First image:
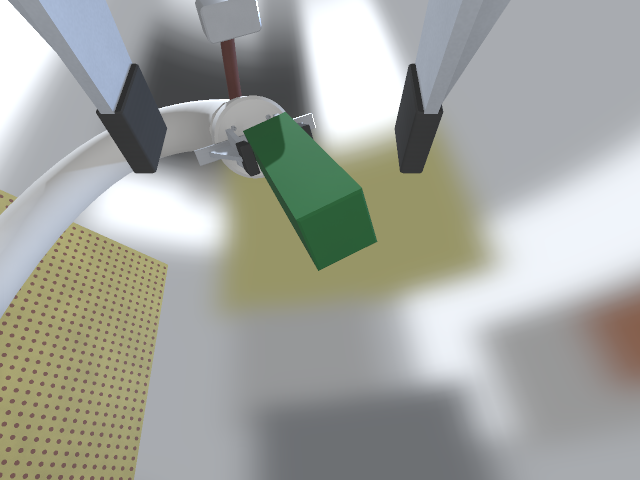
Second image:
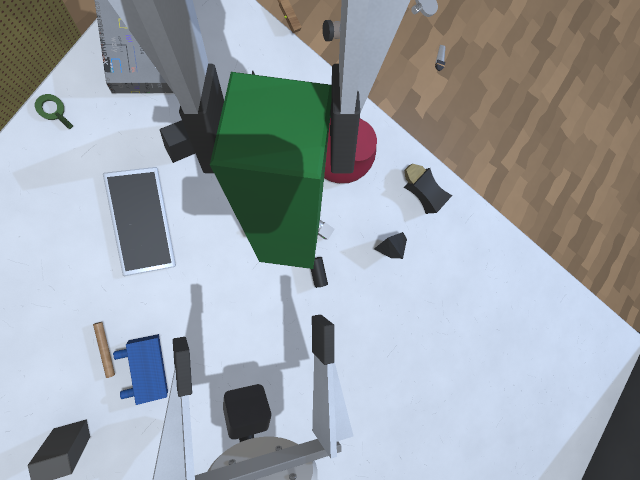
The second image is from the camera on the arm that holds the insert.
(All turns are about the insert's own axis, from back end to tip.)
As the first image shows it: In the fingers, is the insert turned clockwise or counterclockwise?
counterclockwise
